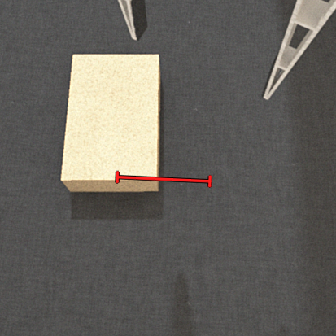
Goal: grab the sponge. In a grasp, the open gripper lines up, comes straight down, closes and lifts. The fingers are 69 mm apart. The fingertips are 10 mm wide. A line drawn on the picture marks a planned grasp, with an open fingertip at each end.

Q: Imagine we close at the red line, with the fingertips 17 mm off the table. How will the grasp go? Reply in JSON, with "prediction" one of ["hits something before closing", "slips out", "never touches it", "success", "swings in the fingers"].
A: {"prediction": "hits something before closing"}
